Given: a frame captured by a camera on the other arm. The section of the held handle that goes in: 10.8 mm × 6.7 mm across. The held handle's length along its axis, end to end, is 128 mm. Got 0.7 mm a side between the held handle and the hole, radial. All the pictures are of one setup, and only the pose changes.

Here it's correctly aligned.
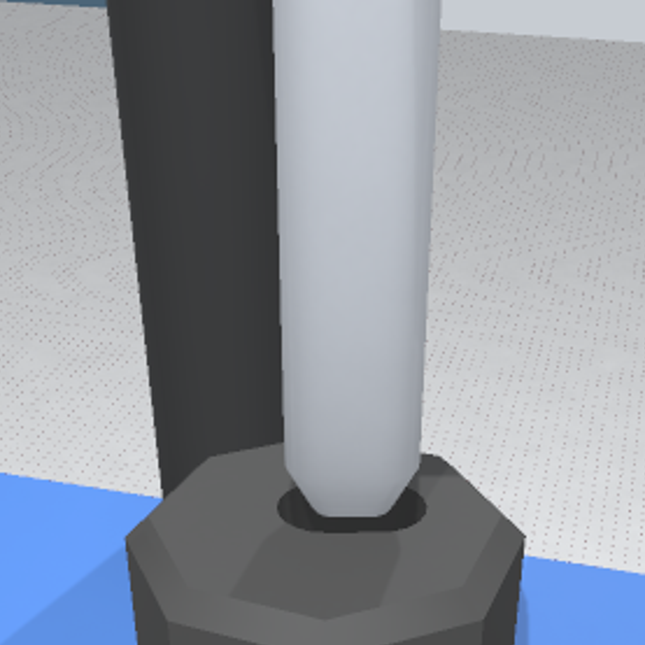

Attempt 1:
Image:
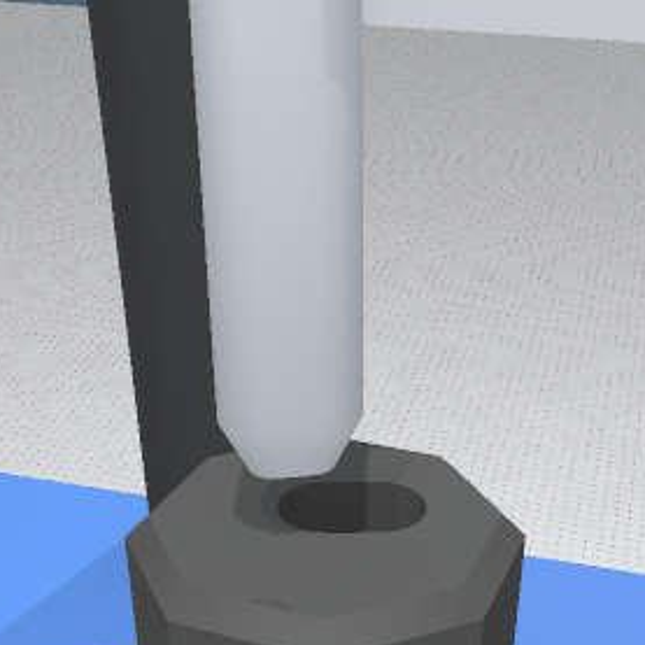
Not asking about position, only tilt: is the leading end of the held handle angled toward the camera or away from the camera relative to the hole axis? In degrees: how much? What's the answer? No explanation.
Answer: 5° toward

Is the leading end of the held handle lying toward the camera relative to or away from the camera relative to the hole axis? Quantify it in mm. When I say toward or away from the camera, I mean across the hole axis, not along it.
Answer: 5.1 mm toward
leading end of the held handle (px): [292, 465]
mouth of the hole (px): [351, 506]
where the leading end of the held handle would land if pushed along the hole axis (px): [293, 539]
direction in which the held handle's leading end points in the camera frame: [0.02, 0.88, 0.48]

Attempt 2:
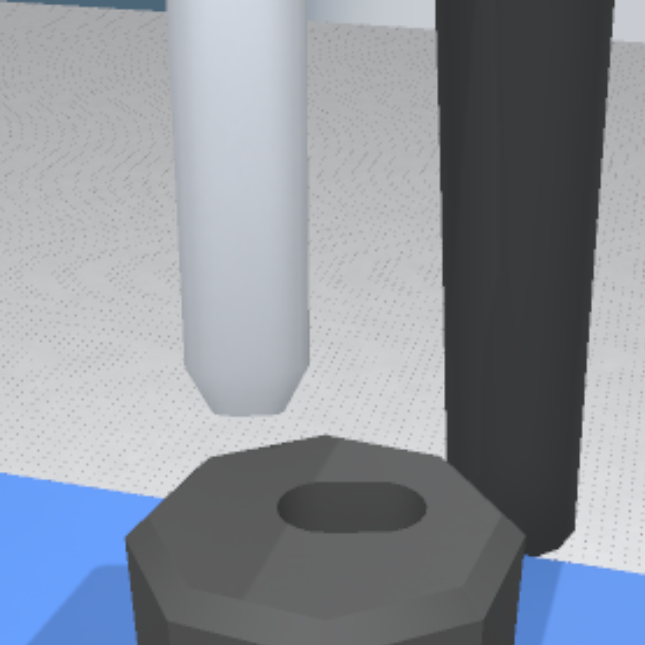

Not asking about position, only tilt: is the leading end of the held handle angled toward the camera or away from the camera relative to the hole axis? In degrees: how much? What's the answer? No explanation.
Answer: 10° toward

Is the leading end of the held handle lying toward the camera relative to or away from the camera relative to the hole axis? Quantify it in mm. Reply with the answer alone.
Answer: 10.8 mm away
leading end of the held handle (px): [248, 409]
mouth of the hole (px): [351, 506]
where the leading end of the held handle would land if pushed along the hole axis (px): [249, 446]
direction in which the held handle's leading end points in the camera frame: [0.01, 0.92, 0.39]

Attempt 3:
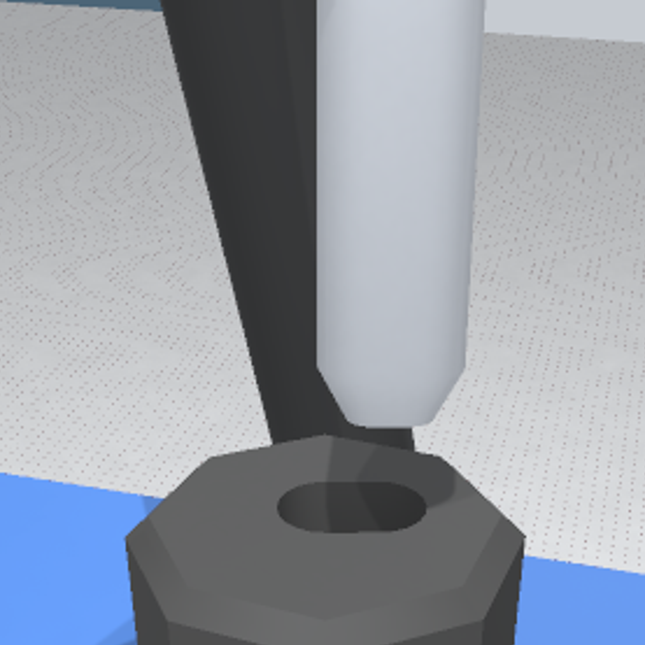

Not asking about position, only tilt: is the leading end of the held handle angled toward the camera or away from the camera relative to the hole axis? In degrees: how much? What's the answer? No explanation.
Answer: 8° toward

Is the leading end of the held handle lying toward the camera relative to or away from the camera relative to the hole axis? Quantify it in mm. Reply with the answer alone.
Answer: 3.9 mm toward
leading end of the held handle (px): [389, 418]
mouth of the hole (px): [351, 506]
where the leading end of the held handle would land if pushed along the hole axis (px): [386, 531]
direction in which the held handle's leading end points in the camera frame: [0.00, 0.90, 0.43]

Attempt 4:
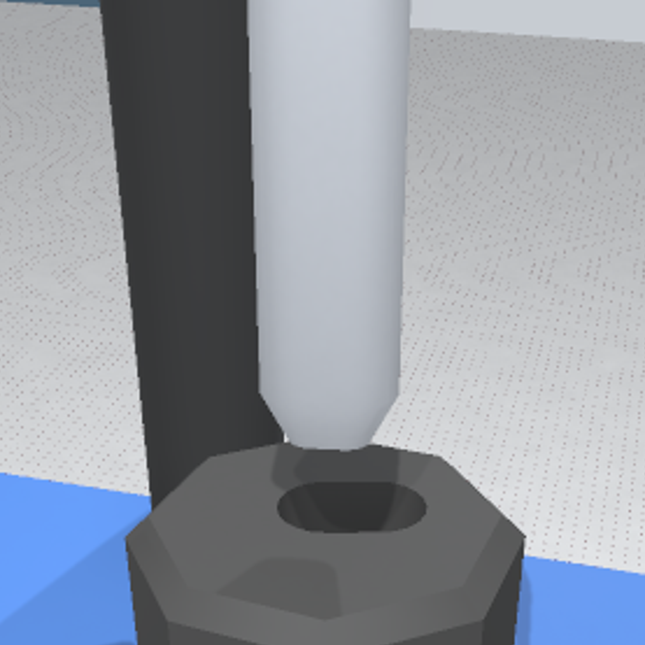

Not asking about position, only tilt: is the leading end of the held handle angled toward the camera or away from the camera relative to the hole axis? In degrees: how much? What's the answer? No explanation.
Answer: 4° toward

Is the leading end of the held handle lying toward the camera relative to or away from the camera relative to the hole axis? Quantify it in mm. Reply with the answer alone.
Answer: 0.2 mm toward
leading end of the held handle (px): [329, 439]
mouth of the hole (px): [351, 506]
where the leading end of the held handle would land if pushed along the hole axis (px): [329, 507]
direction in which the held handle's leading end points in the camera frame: [0.01, 0.88, 0.48]

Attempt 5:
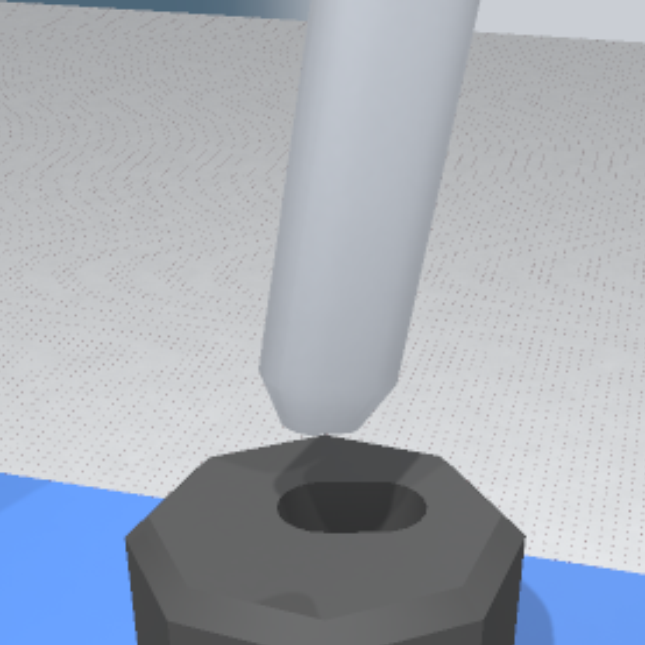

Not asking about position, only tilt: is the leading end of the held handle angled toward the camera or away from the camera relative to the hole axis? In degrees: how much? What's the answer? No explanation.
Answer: 1° away

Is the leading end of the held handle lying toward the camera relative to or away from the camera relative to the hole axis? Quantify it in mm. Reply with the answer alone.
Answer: 1.6 mm toward
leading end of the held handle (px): [320, 421]
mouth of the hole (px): [351, 506]
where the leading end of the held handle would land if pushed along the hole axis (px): [321, 516]
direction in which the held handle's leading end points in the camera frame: [-0.16, 0.81, 0.56]

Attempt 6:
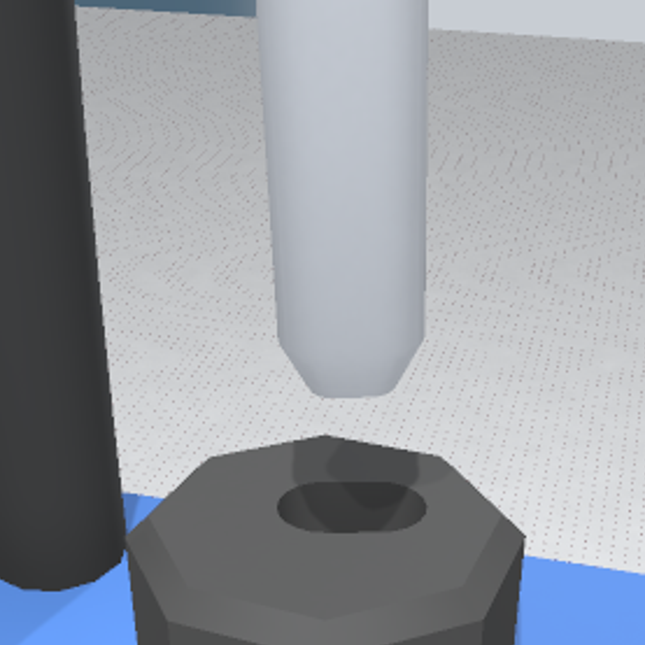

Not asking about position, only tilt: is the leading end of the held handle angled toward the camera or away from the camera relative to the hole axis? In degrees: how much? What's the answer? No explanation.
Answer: 1° away

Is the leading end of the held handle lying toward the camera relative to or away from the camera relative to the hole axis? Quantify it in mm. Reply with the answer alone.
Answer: 1.6 mm toward
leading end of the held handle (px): [352, 386]
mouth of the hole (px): [351, 506]
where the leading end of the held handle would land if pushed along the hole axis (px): [351, 516]
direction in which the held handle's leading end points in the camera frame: [0.04, 0.83, 0.56]

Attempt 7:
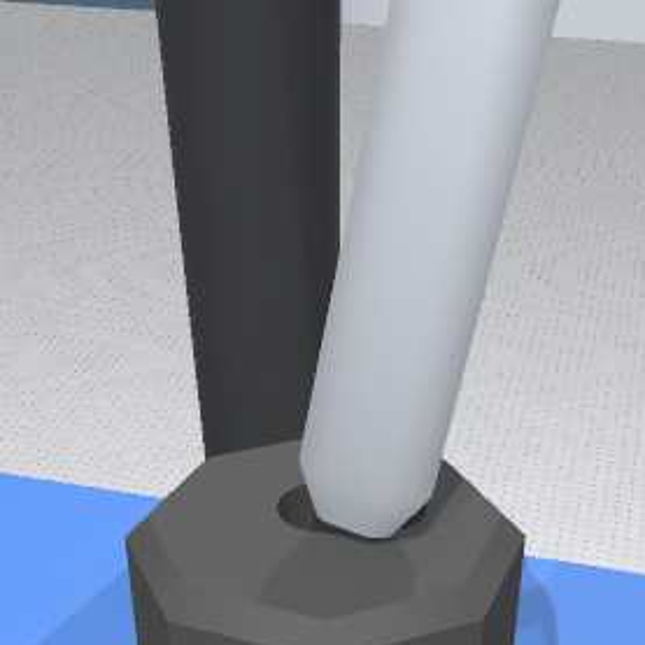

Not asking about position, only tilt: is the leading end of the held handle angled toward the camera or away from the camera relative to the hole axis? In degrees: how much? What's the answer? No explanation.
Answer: 6° toward

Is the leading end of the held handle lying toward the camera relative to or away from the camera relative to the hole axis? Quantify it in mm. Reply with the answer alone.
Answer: 3.6 mm toward
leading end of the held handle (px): [355, 521]
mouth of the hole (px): [351, 506]
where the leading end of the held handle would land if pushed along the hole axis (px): [355, 529]
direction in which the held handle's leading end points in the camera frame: [-0.19, 0.87, 0.46]
